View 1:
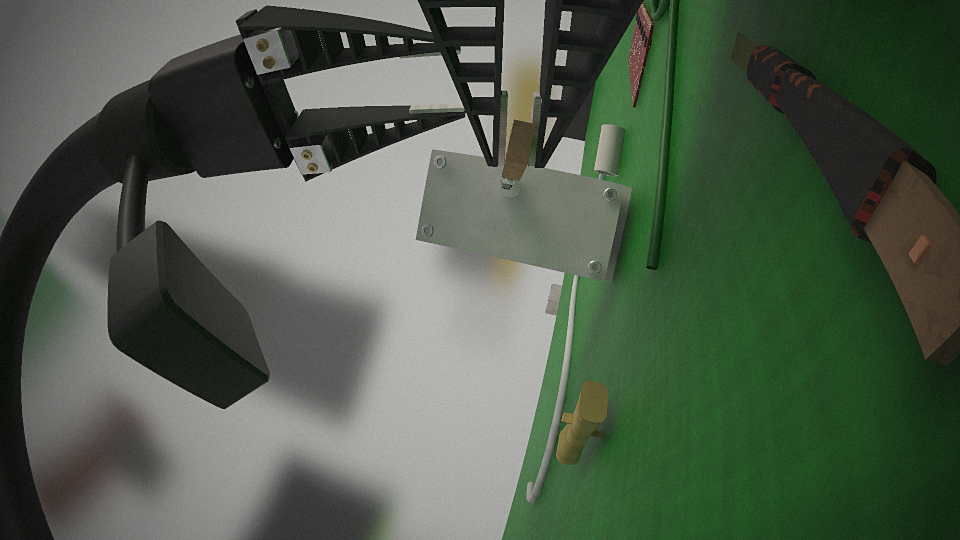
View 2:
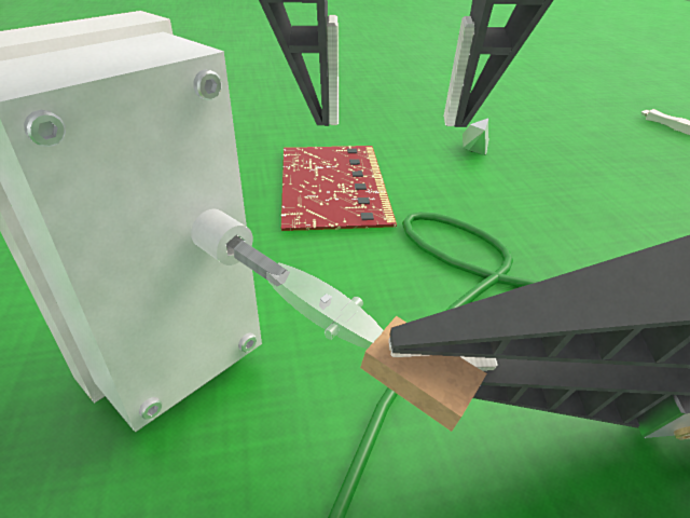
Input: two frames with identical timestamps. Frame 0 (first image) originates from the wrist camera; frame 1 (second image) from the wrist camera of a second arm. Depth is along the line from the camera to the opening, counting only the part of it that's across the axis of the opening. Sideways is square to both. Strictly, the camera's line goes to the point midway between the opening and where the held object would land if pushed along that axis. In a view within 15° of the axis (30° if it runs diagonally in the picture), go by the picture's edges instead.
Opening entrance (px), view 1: (506, 183)
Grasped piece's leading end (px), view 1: (506, 183)
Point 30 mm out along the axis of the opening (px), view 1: (494, 176)
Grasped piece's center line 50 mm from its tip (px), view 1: (517, 151)
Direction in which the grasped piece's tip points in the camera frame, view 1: [0.01, -0.04, 1.00]
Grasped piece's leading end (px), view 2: (239, 248)
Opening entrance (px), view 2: (235, 245)
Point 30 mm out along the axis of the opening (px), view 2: (327, 306)
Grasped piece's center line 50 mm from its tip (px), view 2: (425, 372)
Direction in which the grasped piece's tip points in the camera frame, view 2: [-0.80, -0.49, 0.33]
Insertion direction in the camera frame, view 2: [-0.73, -0.42, 0.53]
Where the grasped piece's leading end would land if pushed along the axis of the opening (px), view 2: (235, 246)
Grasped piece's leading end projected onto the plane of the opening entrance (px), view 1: (507, 183)
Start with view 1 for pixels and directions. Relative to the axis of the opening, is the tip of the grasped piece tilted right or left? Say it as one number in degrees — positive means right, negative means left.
-12
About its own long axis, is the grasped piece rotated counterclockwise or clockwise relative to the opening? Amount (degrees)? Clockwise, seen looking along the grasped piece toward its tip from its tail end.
0°
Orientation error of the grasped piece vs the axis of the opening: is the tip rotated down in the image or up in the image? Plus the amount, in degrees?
Down, 6°
